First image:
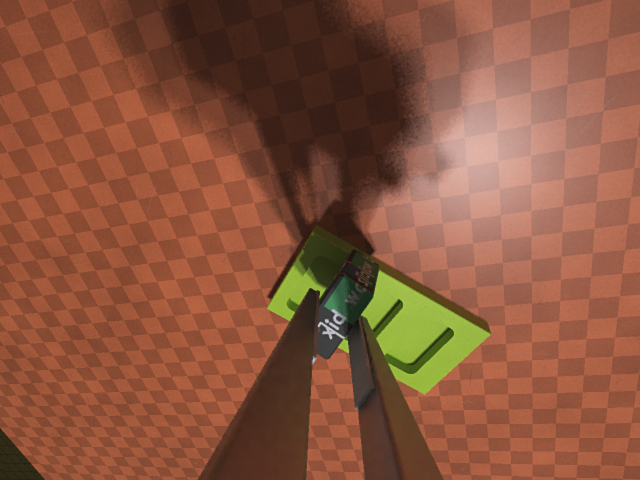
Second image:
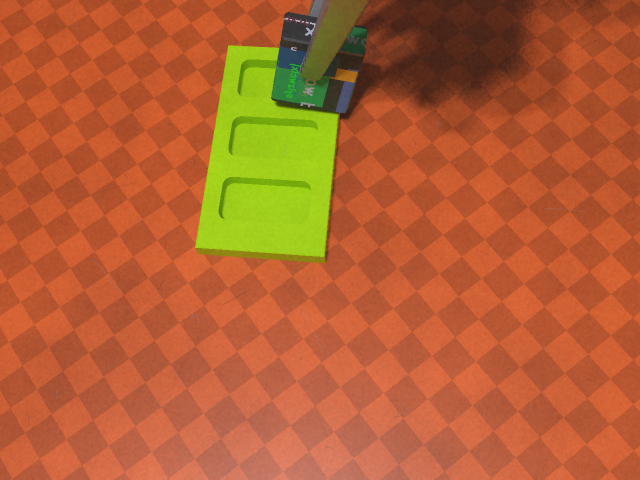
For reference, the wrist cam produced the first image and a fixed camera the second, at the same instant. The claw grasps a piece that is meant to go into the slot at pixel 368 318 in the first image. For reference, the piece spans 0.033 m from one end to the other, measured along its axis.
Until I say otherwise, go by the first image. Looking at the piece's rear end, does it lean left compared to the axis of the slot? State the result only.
yes

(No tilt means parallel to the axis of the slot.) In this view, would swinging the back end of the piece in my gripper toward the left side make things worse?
Yes

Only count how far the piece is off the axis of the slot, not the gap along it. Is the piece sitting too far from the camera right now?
No

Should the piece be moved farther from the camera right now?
Yes

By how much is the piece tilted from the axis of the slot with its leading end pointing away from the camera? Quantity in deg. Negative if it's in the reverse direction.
15

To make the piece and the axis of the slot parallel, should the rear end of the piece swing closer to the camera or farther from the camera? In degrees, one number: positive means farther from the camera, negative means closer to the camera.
15

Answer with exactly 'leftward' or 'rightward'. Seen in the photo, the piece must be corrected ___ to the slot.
rightward

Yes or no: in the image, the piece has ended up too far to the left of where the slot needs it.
Yes
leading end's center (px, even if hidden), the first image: [348, 284]
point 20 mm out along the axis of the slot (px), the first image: [365, 351]
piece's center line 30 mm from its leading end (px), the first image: [335, 314]
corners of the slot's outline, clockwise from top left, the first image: [371, 283], [406, 303], [365, 350], [333, 332]
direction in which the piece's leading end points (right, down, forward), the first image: [0.20, -0.20, 0.96]
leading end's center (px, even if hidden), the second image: [310, 94]
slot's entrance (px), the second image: [273, 137]
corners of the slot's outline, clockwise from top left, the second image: [233, 115], [318, 120], [314, 161], [227, 155]
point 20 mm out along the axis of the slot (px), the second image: [266, 110]
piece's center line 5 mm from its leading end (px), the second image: [312, 86]
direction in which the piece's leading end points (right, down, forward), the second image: [-0.17, 0.47, 0.86]
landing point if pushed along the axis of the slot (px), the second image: [311, 100]
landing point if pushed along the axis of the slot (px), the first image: [349, 279]

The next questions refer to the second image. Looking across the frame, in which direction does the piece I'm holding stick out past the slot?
To the right.

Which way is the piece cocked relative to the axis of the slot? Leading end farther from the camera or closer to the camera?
closer

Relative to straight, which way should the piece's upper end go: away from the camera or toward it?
Its upper end should go toward the camera.
